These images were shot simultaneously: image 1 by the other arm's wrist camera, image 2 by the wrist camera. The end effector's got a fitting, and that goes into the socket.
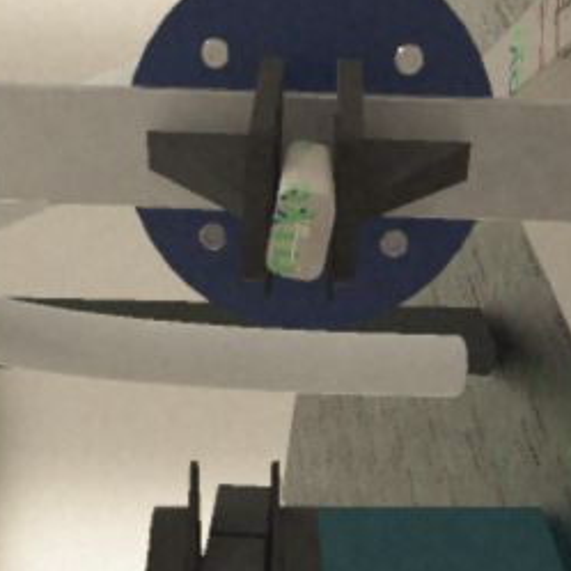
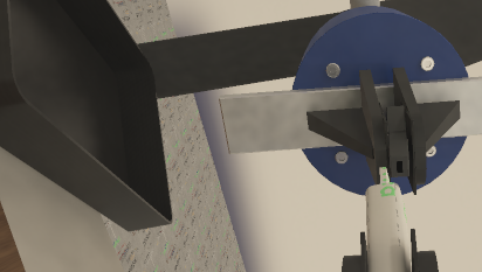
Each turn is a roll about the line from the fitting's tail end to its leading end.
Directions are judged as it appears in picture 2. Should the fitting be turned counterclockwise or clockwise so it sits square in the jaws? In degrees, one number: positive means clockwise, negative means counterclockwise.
9
